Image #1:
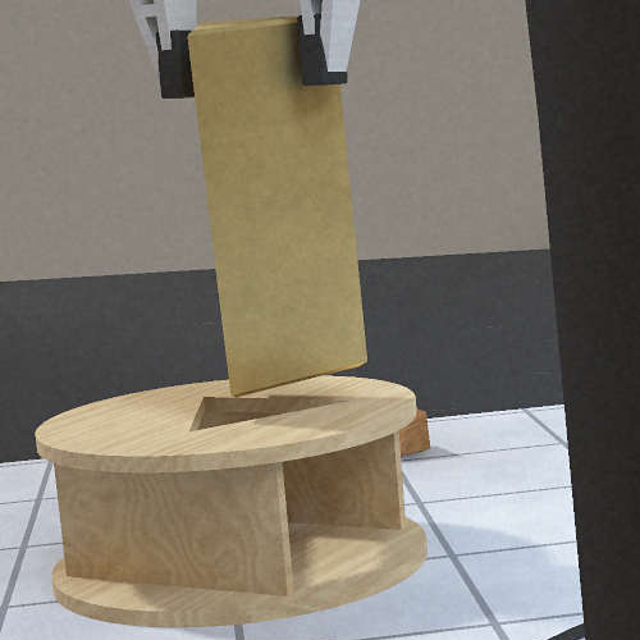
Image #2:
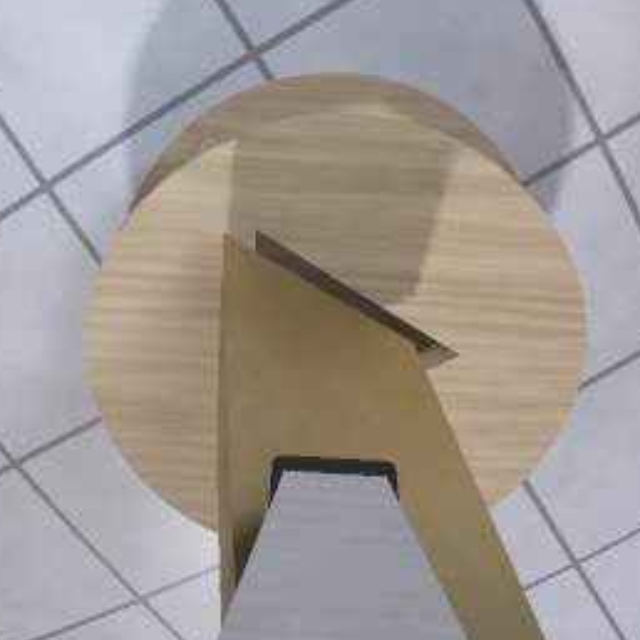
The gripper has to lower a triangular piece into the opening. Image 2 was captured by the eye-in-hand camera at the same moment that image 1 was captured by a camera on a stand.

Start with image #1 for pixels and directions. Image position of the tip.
(279, 374)

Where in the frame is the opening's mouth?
(248, 409)

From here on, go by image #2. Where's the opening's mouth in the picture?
(320, 348)

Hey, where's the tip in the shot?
(284, 338)

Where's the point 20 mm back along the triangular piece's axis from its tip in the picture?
(293, 391)

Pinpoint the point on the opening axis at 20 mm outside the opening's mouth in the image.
(322, 402)

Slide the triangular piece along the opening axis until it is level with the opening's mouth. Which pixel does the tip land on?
(285, 318)

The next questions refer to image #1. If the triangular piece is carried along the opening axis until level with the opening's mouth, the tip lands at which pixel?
(282, 404)

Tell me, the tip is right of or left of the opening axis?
right

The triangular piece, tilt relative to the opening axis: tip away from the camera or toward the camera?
away

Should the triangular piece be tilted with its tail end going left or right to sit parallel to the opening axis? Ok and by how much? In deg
1° right

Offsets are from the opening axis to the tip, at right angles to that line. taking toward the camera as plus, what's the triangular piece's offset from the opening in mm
-2.8 mm

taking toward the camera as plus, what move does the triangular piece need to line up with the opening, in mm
+2.8 mm

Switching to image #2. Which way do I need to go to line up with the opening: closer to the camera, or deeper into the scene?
Deeper into the scene.

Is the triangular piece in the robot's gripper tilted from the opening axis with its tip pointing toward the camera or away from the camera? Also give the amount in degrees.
1° away

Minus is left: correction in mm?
6.9 mm

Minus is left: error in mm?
-6.9 mm
